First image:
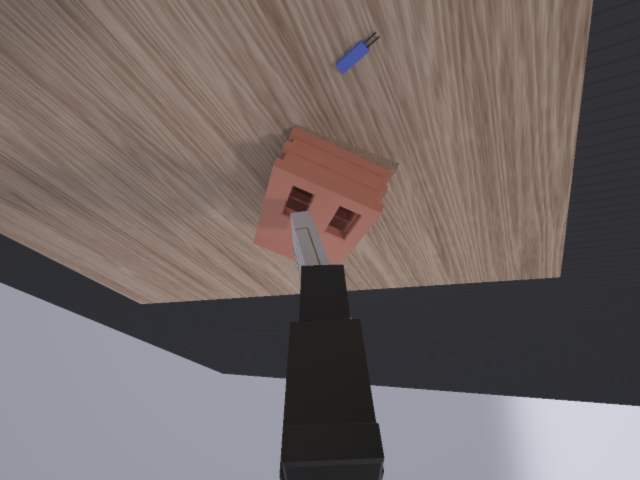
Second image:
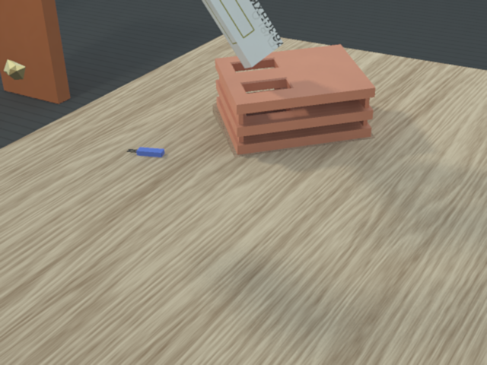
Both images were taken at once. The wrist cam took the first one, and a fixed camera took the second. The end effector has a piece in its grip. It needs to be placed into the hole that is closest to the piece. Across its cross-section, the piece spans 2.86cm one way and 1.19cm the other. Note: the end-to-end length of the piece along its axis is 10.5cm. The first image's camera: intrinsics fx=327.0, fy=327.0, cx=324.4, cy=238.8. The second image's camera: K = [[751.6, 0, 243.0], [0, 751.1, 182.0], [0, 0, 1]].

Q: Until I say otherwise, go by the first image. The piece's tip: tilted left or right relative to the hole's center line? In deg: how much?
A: left, 20°
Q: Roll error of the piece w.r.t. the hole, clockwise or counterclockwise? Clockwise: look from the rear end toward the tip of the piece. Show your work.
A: Across its tip, its midline runs from [292, 232] to [310, 230]
Matched to the hole, that would run from [292, 230] to [310, 232]
So it's rolled about 20° counterclockwise
Answer: counterclockwise
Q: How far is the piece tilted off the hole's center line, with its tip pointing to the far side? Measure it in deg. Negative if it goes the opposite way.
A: 29
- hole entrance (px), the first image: [296, 205]
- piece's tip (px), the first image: [301, 231]
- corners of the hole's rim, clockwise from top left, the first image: [291, 186], [313, 195], [301, 222], [281, 214]
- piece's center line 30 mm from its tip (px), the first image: [310, 259]
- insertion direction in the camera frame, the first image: [0.26, -0.78, 0.57]
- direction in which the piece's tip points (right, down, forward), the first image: [-0.22, -0.55, 0.81]
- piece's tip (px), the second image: [264, 55]
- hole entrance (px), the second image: [266, 85]
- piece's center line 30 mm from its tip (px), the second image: [240, 17]
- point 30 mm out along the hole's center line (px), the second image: [266, 44]
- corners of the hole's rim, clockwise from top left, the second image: [241, 83], [286, 77], [292, 87], [246, 93]
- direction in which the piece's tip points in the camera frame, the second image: [0.53, 0.80, 0.29]
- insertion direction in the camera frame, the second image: [0.01, 0.82, 0.57]
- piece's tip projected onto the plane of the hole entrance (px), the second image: [264, 79]
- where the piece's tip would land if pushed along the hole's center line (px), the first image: [309, 211]
